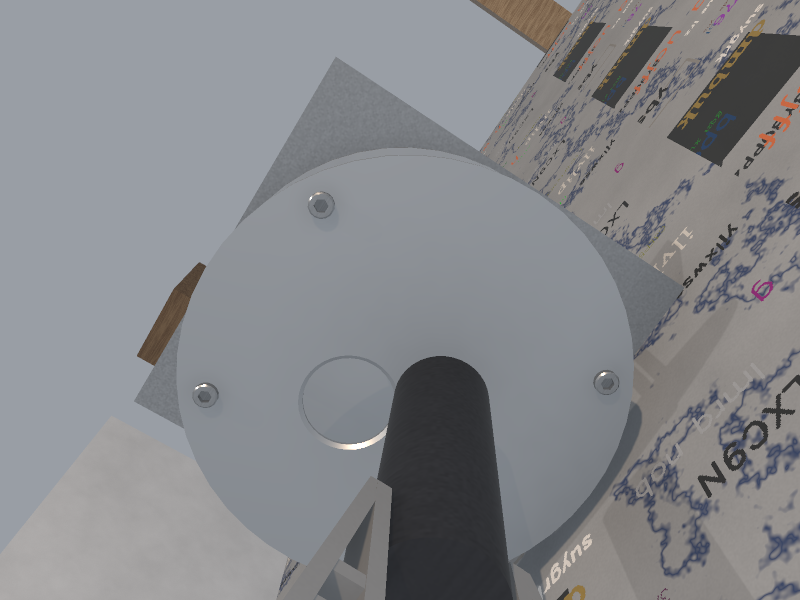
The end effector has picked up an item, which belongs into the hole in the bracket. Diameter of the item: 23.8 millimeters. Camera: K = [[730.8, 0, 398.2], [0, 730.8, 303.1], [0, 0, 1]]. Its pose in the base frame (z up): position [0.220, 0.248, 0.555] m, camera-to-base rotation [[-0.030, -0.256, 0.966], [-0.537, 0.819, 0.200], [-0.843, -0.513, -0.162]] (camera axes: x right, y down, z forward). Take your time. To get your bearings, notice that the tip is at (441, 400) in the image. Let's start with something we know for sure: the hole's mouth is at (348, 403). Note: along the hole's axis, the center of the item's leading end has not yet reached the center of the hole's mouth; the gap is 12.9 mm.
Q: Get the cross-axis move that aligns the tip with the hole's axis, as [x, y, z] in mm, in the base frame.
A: [0.0, 17.6, 16.9]
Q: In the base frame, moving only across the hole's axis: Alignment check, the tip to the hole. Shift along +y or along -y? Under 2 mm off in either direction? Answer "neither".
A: +y
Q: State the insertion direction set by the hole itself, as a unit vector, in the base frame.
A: [1.00, 0.00, 0.00]
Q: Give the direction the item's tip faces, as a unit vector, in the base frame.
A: [0.99, -0.07, -0.08]
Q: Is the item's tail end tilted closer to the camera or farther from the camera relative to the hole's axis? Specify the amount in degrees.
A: Farther, 1°
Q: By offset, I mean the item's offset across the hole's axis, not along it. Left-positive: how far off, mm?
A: -23.9 mm
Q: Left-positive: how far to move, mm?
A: 23.9 mm
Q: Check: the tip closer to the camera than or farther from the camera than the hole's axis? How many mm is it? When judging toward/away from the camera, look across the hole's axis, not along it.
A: Closer, 4.5 mm
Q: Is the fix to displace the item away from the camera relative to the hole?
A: Yes
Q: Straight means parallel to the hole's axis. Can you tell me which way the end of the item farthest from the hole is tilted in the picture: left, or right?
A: Left
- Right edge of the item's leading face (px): (489, 399)
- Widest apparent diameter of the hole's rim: 93 px
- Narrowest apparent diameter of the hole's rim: 86 px
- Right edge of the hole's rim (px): (395, 400)
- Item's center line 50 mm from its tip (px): (436, 508)
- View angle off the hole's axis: 23°
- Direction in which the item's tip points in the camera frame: [0.07, -0.27, 0.96]
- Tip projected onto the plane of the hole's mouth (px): (437, 382)
